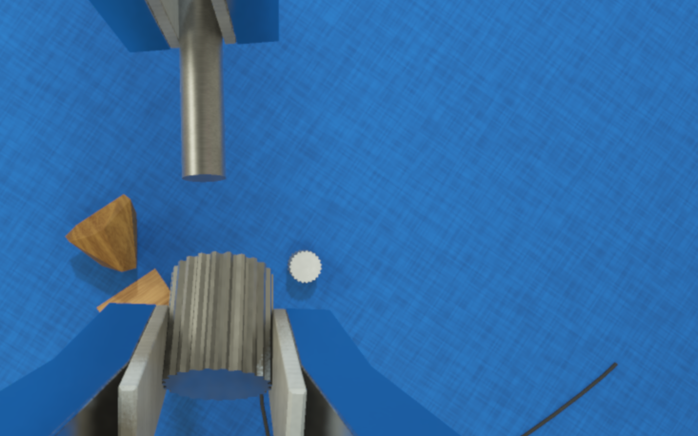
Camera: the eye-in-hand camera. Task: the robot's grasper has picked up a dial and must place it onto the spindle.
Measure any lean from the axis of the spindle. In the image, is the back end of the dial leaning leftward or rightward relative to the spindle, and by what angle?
Leftward, 4°
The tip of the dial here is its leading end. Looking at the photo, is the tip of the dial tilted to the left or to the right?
To the right.
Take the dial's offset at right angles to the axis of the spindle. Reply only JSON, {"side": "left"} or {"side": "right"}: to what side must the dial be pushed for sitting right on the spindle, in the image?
{"side": "left"}
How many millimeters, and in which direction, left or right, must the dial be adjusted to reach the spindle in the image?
3.3 mm, left
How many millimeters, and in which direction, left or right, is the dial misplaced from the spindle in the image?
3.3 mm, right
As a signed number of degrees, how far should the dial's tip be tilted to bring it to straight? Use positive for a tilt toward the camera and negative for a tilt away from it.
+26°
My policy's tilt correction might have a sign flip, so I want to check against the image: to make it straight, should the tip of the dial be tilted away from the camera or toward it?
The tip should be tilted toward the camera.
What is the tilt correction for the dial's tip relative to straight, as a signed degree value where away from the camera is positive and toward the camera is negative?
-26°
